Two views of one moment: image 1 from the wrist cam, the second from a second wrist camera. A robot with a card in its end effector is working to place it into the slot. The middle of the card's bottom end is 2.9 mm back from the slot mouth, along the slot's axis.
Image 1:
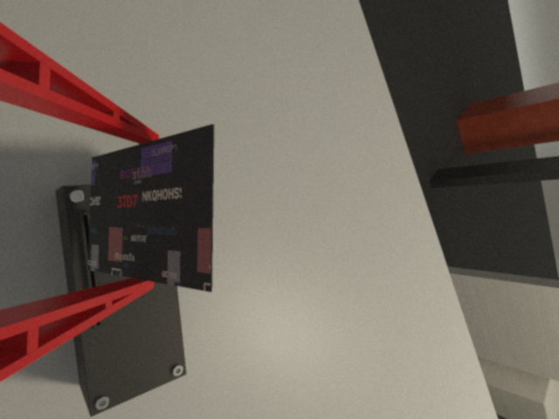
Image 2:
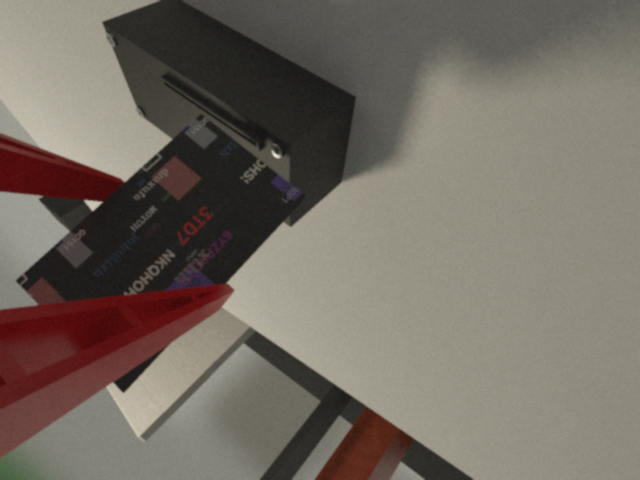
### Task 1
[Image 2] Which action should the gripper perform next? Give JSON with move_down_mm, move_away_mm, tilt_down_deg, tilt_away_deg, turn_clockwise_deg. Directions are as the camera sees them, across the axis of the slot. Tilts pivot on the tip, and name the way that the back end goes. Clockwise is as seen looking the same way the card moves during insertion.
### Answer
{"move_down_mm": -21.3, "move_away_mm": 18.2, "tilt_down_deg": -10, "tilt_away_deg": -11, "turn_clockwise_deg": -8}
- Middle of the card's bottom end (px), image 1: (90, 213)
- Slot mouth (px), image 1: (91, 270)
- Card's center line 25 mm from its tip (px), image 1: (116, 211)
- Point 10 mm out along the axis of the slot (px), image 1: (95, 273)
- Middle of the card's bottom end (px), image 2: (252, 153)
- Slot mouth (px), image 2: (207, 112)
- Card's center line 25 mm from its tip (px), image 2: (204, 200)
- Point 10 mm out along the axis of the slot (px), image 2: (187, 123)
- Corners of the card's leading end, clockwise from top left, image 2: (203, 115), (303, 193), (303, 194), (204, 116)
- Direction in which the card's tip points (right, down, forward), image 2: [0.64, -0.73, 0.23]
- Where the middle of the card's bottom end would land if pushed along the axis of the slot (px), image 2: (257, 149)
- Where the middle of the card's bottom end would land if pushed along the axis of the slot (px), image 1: (89, 213)
